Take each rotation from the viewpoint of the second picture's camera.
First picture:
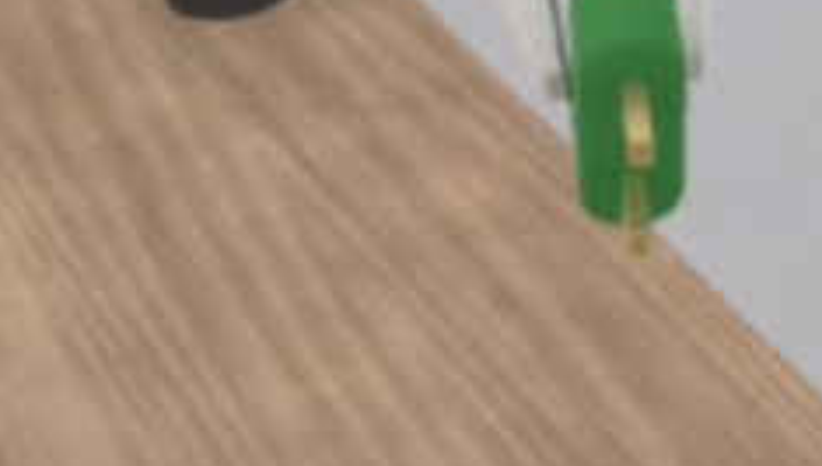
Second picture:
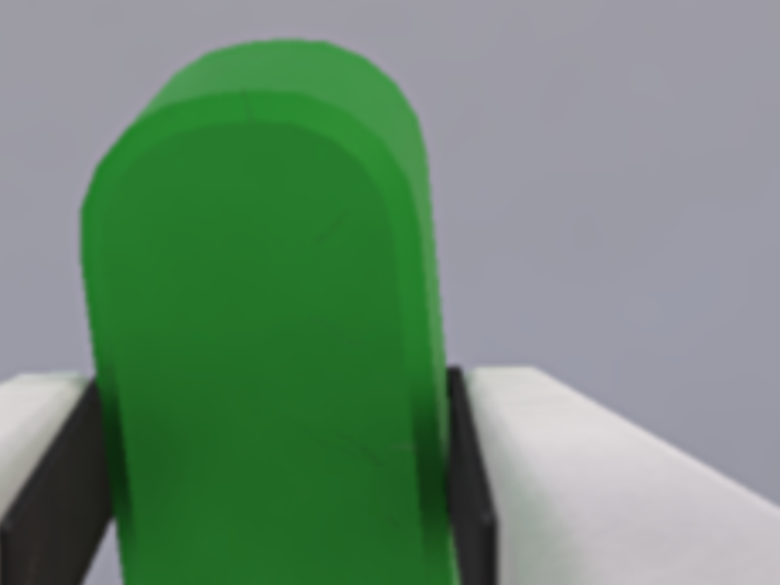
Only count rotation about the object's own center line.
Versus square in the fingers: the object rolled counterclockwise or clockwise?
counterclockwise
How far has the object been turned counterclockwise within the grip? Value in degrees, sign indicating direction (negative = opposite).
5
